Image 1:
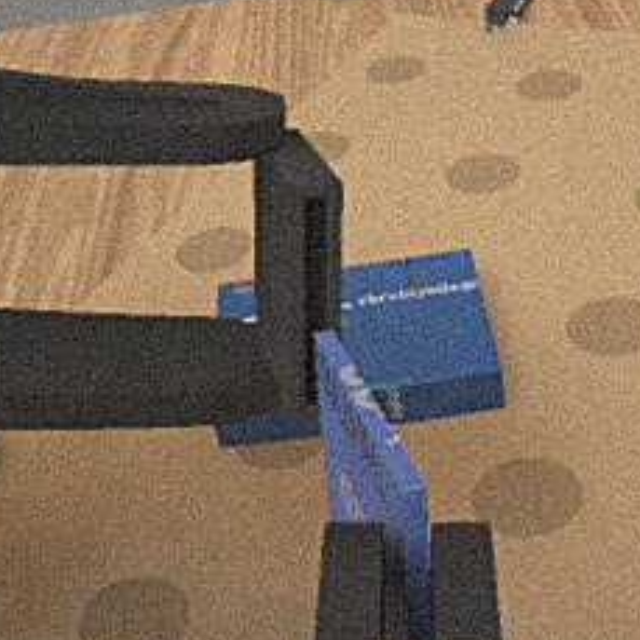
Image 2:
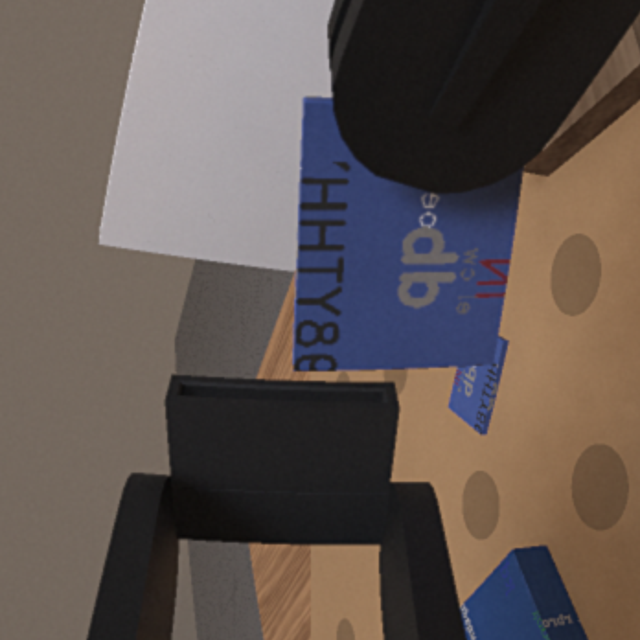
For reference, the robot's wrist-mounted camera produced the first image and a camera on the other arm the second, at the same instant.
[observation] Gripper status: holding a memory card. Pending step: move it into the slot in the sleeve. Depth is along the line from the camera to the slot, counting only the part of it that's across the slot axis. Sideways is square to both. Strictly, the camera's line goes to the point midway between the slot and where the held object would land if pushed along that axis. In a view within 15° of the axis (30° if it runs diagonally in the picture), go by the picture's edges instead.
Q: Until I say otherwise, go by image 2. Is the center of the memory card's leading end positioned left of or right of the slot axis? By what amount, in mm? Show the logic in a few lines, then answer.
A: Leading end at (394,365), slot at (282,393)
Gap along the axis ≈ 4.0 mm
Pushed straight in, it lands at (391,392)
Its miss has a component of 108.6 px right
Scale that way ≈ 8.36 px/mm
Offset = 108.6 / 8.36 = 13.0 mm
=> Right, 13.0 mm
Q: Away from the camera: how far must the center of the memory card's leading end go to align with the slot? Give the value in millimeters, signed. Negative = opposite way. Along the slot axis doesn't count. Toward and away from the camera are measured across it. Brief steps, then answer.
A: Image 2: leading end at (394,365), slot at (282,393)
Image 1: leading end at (330,429), slot at (316,306)
Let g be the gap along the axis, d the offset away from image 2's camera, and s the offset to the right in image 2
s ≈ 13.0 mm
In image 2 it looks 3.5 mm out along the axis: 0.81 g + 0.58 d - 0.05 s = 3.5
In image 1 it looks -5.5 mm across the axis (right is positive): 0.85 d - 0.53 s = -5.5
Solving: g = 4.0 mm, d = 1.6 mm
=> -1.6
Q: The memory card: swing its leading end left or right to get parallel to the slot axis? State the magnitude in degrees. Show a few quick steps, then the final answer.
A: Leading end at (394,365)
20 mm back along its center line: (410,210)
If it were straight, that would be at (410,210)
The difference has a component of 0.0 px left
At about 9.23 px/mm, that's 0.0 / 9.23 = 0.0 mm
Its back end leans asin(0.0 / 20) = 0° that way
=> 0°
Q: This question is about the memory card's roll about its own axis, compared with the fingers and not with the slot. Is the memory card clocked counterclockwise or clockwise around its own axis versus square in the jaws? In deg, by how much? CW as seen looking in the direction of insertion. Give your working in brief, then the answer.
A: Across its leading end, its midline runs from (292,367) to (490,361)
Square in the fingers, that would run from (292,364) to (491,363)
So it's rolled about 3° counterclockwise
=> Counterclockwise, 3°
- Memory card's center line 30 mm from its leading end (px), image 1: (413,589)
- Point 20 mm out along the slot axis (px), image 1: (365,388)
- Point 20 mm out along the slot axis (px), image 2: (287,241)
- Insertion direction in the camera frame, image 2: [-0.05, 0.96, 0.27]
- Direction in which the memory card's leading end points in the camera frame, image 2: [-0.05, 0.96, 0.27]
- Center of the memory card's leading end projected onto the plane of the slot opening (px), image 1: (322,413)
